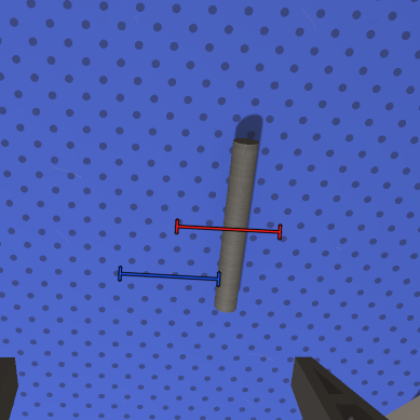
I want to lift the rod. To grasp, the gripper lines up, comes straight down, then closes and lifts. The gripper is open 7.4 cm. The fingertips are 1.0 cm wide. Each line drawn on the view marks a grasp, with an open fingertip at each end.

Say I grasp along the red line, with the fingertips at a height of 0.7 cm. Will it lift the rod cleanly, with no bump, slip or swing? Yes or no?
Yes
